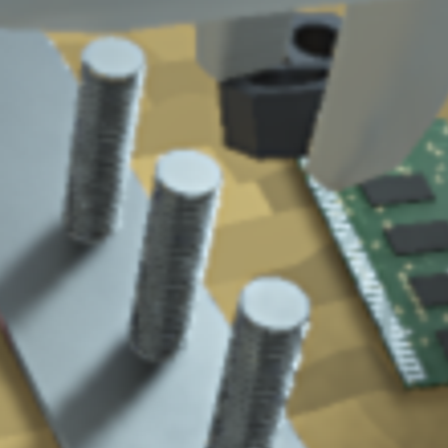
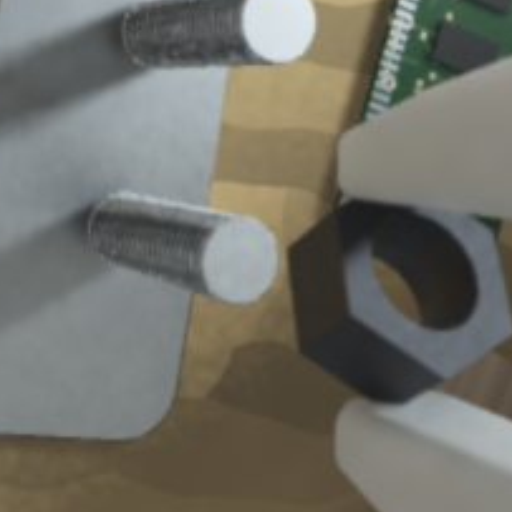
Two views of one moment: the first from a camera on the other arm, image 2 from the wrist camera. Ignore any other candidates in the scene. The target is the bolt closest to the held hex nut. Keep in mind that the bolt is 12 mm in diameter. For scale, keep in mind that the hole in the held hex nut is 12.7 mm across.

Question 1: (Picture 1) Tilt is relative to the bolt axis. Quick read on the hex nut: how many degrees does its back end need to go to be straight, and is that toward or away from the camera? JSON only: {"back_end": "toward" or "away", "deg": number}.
{"back_end": "toward", "deg": 26}
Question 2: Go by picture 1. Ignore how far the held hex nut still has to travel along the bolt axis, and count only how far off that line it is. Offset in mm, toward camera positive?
2.6 mm
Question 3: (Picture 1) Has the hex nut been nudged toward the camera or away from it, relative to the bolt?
Toward it
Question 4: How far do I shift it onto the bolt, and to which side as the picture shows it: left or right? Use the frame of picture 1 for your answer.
2.2 mm to the right
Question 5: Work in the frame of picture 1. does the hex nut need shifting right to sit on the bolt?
yes
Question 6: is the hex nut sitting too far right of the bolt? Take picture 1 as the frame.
no
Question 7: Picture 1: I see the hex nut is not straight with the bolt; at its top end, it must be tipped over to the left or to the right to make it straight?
It must be tipped to the right.
